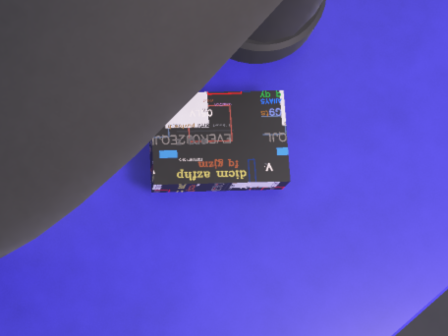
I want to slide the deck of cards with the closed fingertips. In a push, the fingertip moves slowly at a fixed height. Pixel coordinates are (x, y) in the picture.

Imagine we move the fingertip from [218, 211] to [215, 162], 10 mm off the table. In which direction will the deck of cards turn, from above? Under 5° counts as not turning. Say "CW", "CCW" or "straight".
straight
